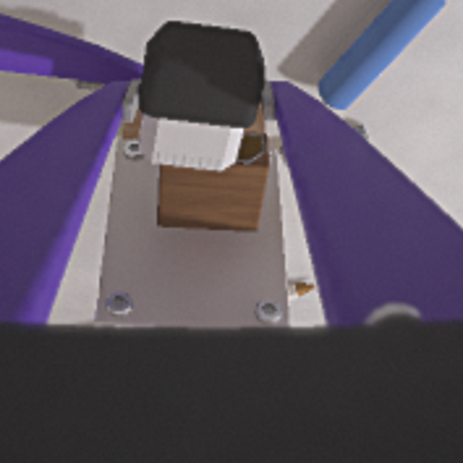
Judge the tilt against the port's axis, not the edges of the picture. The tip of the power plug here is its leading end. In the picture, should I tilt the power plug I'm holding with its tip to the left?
No

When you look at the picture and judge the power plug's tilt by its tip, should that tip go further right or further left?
The tip should go further right.

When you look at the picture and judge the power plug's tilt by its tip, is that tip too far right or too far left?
The tip is too far left.

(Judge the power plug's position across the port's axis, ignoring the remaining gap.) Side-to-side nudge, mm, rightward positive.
7 mm

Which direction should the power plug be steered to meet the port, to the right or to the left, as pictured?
It should be steered to the right.

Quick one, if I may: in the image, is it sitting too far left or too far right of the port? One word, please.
left

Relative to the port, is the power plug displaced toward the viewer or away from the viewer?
Toward the viewer

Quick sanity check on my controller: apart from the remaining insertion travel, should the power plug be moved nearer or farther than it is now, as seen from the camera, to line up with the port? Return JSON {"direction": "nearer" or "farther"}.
{"direction": "farther"}
